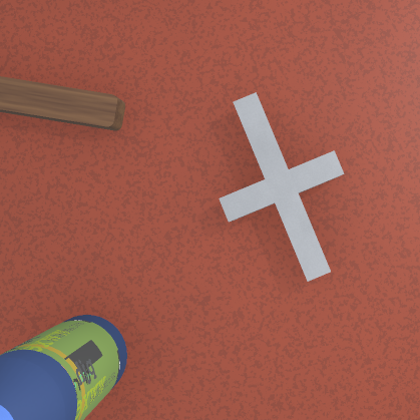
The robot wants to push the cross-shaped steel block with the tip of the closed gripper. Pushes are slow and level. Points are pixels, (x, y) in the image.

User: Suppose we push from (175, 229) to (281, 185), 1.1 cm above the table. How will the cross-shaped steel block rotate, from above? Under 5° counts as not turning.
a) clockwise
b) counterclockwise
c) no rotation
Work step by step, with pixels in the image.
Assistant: In the image, it goes mostly right.
The center of mass is at (281, 186).
The push's line passes through the center of mass.
Pushing right, through the center of mass, slides it with almost no turn.
Answer: c
